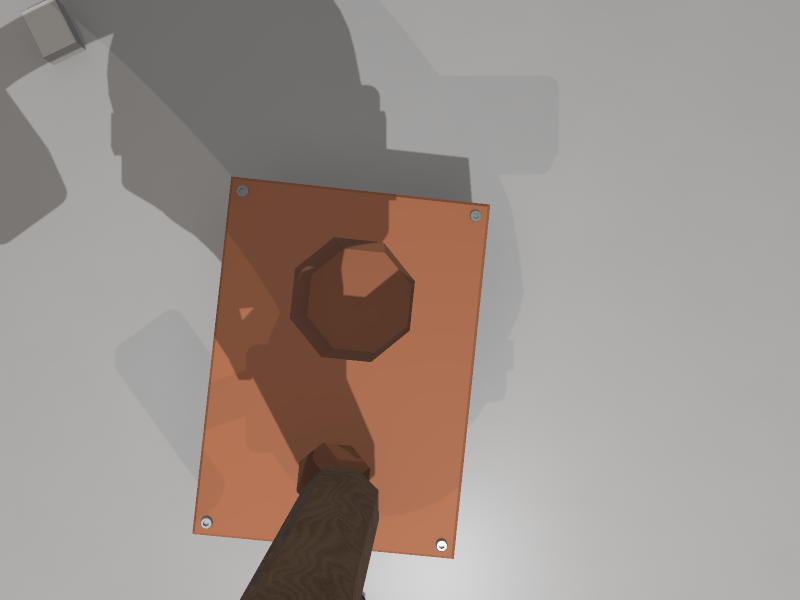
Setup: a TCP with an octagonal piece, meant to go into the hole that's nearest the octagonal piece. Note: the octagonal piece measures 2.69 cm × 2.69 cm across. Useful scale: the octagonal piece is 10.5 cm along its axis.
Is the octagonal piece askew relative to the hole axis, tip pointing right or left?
Right
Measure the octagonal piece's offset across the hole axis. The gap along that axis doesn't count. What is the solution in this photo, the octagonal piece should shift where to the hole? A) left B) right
A
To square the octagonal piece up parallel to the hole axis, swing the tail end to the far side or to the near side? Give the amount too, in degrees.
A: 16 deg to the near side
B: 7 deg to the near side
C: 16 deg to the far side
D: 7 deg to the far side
B
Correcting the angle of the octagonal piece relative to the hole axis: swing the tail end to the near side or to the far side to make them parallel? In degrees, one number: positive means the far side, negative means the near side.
-7
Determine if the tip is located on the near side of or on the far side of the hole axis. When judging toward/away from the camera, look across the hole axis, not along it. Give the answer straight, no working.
Far side
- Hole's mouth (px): [333, 479]
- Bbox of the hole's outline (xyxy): [296, 443, 369, 516]
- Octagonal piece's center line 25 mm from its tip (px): [328, 537]
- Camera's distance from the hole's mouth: 24.8 cm
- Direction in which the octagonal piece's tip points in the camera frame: [0.06, -0.09, 0.99]
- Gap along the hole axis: 19.9 mm
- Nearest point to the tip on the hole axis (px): [327, 495]
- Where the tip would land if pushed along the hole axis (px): [345, 487]
